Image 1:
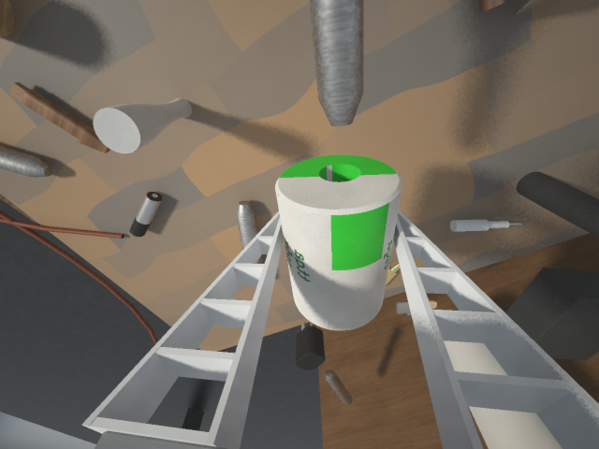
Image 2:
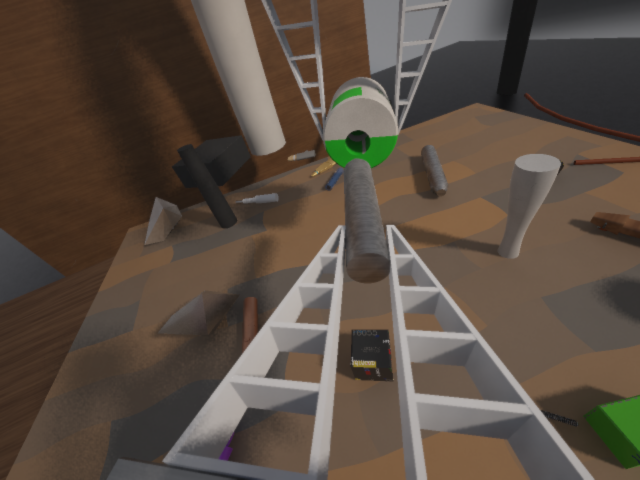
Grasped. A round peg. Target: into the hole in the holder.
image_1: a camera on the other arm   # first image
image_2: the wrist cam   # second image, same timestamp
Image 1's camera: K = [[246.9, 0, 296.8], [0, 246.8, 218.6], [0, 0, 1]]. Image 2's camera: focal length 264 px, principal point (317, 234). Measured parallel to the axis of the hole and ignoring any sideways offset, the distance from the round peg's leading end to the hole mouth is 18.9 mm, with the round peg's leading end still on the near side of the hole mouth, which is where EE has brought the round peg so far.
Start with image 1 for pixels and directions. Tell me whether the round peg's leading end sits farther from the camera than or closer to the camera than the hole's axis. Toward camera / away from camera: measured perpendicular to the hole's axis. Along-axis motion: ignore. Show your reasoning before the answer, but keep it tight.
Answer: Image 1: tip at (341, 123), hole at (339, 172)
Image 2: tip at (356, 164), hole at (357, 143)
Let g be the gap along the axis, d the offset away from image 1's camera, and s the offset to the right in image 1
s ≈ 0.8 mm
In image 1 it looks 20.6 mm out along the axis: 0.9 g + 0.43 d = 20.6
In image 2 it looks 14.2 mm out along the axis: 0.34 g + 0.94 d = 14.2
Solving: g = 18.9 mm, d = 8.3 mm
=> farther
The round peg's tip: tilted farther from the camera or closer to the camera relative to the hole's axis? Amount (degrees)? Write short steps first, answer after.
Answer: If it were straight, the round peg would be seen about 75° from end-on
It's seen about 76° from end-on
Its tail end leans 76 - 75 = 1° farther from the camera, so its tip points closer to the camera
=> 1° closer
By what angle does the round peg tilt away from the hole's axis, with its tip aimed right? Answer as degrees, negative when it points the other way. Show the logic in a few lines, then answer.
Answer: Tip at (341, 123)
30 mm back along its center line: (337, 37)
If it were straight, that would be at (342, 36)
The difference has a component of 4.6 px left
At about 2.85 px/mm, that's 4.6 / 2.85 = 1.6 mm
Its tail end leans asin(1.6 / 30) = 3° that way, so its tip points right
=> 3
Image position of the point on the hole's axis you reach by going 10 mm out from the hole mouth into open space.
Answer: (339, 150)
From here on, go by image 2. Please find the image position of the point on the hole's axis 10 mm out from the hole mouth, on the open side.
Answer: (357, 148)
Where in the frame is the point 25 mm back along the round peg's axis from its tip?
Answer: (358, 182)
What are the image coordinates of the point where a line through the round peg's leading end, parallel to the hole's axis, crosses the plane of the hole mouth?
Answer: (356, 154)
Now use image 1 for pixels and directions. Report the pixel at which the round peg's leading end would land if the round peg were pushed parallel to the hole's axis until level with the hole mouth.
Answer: (341, 164)
